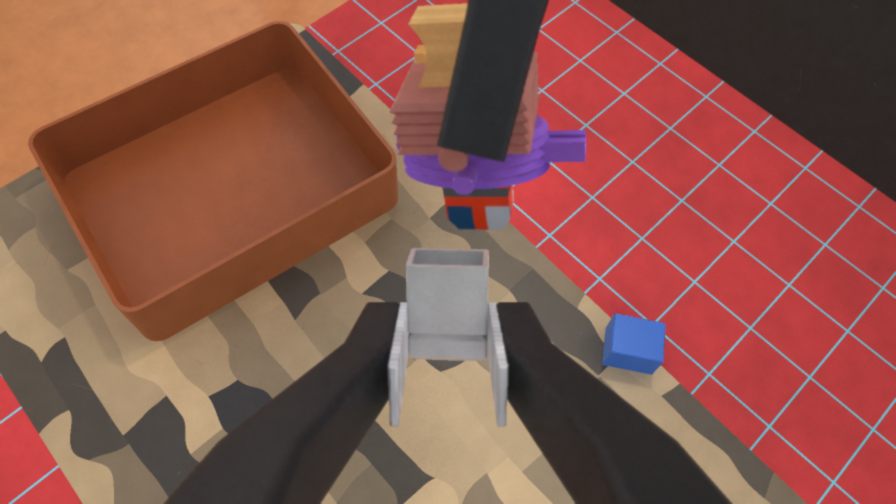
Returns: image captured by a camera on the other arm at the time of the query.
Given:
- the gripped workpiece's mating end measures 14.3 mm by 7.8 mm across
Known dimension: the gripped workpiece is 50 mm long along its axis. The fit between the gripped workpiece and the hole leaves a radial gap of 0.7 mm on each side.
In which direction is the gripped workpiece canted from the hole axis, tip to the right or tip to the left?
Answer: right

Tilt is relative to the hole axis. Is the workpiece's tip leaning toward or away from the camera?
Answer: It's leaning away from the camera.

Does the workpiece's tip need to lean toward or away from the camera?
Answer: It needs to lean toward the camera.

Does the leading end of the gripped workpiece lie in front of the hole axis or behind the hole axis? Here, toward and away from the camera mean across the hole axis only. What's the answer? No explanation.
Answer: behind

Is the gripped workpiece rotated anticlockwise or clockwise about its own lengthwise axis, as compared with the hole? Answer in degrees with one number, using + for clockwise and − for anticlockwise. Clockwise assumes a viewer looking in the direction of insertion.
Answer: +7

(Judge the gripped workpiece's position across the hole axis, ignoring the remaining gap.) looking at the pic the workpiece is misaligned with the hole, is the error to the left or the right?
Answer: to the right

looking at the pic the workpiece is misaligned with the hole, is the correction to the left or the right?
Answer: to the left

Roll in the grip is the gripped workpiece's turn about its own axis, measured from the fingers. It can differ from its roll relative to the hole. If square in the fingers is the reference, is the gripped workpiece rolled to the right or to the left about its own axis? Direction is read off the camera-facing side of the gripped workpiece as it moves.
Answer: left

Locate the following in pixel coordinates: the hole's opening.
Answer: (448, 257)

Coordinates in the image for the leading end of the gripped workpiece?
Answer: (482, 222)

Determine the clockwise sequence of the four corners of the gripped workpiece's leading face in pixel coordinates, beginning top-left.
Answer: (462, 214), (505, 215), (503, 230), (458, 229)

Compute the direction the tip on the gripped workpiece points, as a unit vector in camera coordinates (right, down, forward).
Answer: [0.12, 0.77, 0.63]

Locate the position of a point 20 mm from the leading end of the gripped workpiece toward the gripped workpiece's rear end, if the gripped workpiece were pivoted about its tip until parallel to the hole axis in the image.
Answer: (483, 136)

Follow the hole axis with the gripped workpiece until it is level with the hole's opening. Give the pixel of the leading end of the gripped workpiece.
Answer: (482, 247)
